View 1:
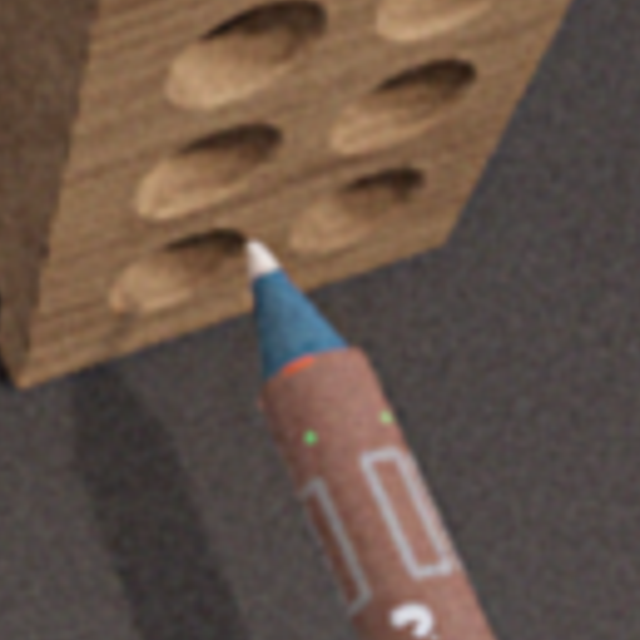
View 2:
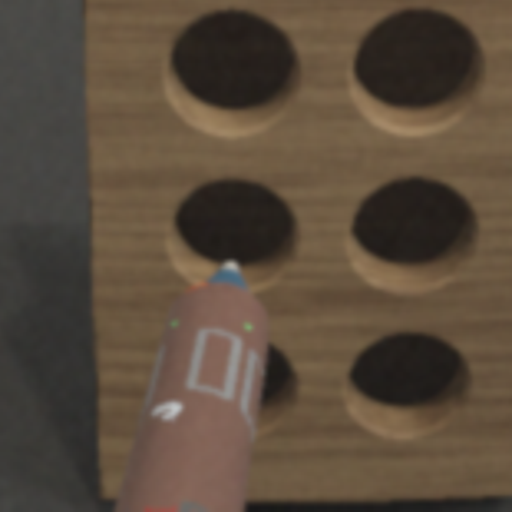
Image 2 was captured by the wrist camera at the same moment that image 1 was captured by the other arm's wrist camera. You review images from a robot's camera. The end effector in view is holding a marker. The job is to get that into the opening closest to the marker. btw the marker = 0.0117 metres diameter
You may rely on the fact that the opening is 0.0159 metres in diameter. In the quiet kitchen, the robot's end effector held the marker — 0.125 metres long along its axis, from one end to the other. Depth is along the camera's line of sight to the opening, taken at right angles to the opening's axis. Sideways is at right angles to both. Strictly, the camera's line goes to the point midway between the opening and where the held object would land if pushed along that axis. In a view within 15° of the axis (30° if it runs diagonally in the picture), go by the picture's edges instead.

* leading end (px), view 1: [251, 245]
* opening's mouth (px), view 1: [209, 171]
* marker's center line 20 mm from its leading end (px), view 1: [323, 408]
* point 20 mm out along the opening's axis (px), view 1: [289, 328]
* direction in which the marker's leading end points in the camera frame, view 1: [-0.29, -0.86, 0.42]
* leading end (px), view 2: [230, 266]
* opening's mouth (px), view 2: [232, 238]
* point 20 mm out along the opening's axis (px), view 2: [229, 313]
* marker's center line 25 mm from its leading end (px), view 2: [211, 361]
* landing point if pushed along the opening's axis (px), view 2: [232, 229]
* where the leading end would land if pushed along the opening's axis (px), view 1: [211, 165]
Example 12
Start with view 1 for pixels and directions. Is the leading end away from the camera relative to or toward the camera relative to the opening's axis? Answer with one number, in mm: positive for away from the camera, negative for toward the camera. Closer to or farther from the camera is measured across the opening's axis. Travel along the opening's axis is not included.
-1.2
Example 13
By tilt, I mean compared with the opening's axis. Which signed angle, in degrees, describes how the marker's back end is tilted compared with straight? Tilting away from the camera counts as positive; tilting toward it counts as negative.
-4°
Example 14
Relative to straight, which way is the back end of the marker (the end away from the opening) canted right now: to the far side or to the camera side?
Camera side
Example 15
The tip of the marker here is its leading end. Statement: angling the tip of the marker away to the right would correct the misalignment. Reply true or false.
false
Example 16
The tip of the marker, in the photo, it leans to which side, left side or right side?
right
